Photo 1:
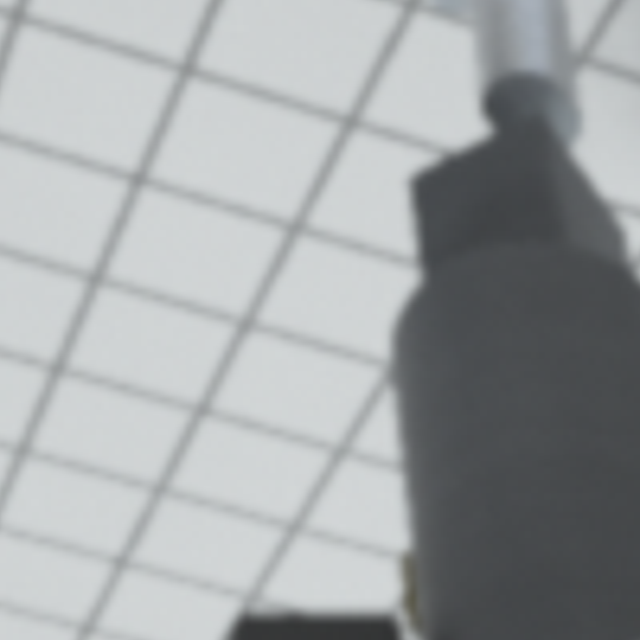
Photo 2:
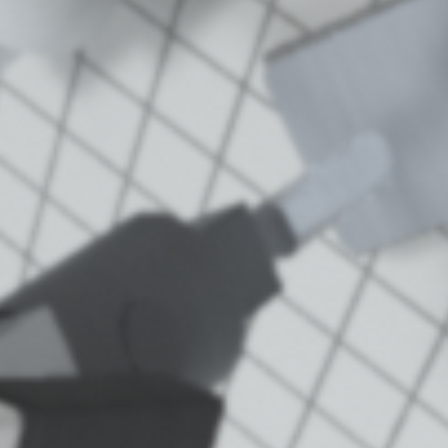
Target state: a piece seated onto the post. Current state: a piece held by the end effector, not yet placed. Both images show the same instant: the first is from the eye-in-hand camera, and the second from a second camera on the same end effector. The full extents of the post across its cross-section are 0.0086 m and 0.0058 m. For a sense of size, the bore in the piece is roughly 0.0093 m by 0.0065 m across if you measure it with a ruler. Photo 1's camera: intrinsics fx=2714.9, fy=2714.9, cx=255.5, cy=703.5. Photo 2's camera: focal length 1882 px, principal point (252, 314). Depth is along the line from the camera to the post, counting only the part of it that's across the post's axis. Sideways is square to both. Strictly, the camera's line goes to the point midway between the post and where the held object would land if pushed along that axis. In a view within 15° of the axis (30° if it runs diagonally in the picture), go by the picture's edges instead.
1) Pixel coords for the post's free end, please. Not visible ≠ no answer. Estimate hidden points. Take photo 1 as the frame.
(531, 115)
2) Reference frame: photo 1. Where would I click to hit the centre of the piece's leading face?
(517, 203)
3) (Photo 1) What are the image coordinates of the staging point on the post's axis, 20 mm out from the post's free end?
(554, 322)
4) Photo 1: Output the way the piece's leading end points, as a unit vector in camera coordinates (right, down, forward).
[-0.05, -0.79, 0.61]
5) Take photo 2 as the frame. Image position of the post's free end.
(274, 231)
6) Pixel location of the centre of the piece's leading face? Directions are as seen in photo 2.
(235, 254)
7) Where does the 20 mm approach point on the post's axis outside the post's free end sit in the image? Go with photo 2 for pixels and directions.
(198, 286)
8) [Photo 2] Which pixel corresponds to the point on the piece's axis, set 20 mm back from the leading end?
(160, 310)
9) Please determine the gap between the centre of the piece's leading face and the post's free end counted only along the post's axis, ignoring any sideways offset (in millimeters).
7.8
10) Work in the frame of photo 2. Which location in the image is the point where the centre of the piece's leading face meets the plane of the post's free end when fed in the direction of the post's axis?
(264, 234)
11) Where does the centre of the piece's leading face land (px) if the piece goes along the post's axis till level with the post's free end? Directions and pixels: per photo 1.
(508, 126)
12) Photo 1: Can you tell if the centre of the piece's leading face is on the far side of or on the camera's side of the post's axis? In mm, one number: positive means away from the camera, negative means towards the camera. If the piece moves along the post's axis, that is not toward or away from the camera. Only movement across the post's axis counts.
0.7
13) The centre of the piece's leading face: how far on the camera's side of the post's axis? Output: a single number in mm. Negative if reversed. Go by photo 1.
-0.7
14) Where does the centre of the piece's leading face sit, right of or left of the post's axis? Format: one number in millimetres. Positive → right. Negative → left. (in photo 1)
-1.6
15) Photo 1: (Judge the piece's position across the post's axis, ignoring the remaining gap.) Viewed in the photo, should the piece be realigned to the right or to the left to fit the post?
Right
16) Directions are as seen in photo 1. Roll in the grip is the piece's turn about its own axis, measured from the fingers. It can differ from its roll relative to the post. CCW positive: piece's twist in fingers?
+32°
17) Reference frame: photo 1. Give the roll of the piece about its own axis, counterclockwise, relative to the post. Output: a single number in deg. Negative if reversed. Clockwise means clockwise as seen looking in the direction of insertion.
-2
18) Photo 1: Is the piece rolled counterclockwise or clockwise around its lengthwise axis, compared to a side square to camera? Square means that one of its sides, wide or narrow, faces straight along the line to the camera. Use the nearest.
counterclockwise
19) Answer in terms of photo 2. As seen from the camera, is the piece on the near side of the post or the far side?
far
